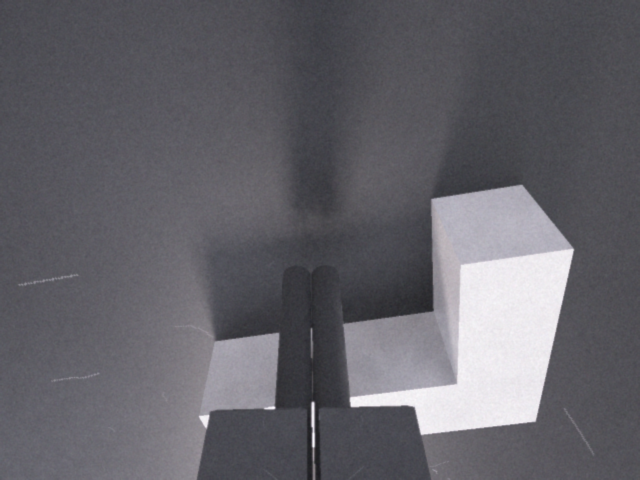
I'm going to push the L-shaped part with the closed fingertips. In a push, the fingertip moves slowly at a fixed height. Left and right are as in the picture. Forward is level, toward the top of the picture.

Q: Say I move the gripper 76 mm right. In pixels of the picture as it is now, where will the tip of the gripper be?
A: [587, 290]

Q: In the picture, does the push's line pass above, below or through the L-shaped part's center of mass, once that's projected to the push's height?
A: Above it

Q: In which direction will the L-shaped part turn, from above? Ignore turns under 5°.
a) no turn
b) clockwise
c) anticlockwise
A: b
